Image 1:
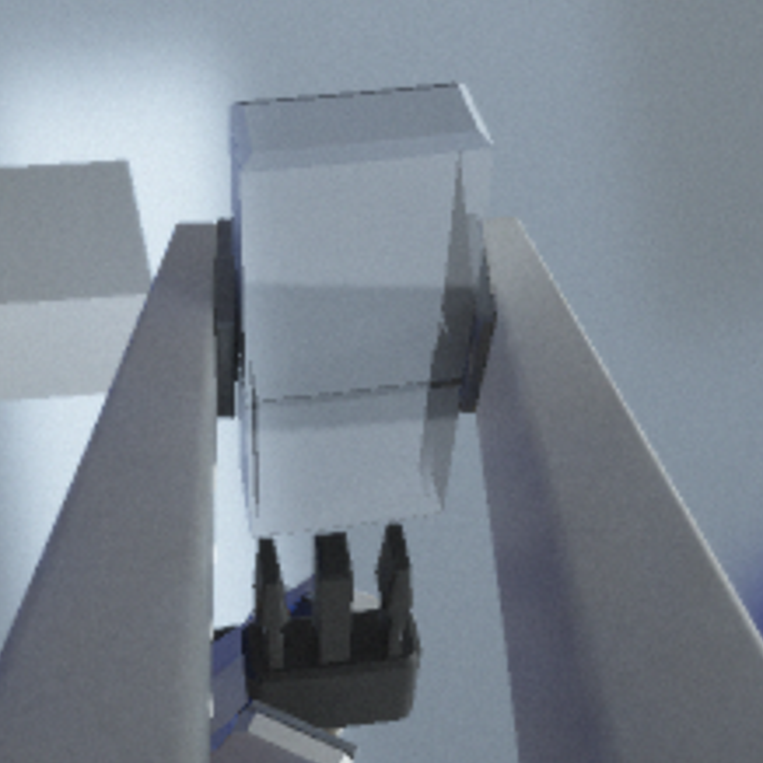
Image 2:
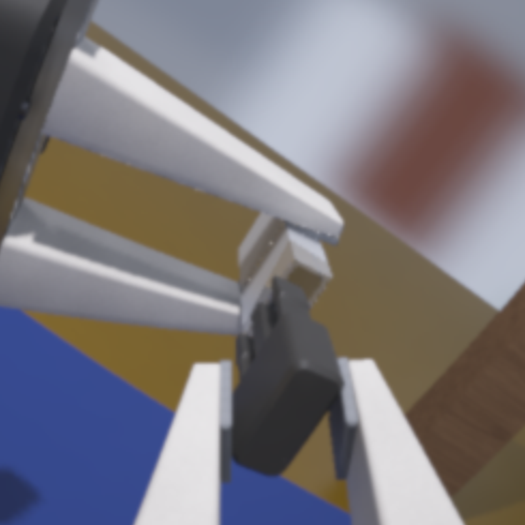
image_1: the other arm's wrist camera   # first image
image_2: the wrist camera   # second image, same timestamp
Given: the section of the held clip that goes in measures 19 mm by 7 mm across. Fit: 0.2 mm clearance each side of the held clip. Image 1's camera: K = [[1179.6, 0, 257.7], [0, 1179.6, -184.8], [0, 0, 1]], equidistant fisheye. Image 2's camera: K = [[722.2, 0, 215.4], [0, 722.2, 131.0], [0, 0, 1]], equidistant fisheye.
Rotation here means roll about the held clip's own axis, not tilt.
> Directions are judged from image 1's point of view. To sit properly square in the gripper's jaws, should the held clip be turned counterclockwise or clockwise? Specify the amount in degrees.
28.6 degrees clockwise
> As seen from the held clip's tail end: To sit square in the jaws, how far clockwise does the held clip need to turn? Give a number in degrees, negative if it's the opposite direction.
-28.6
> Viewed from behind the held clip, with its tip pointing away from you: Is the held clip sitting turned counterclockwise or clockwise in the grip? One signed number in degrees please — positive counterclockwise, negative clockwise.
-28.6
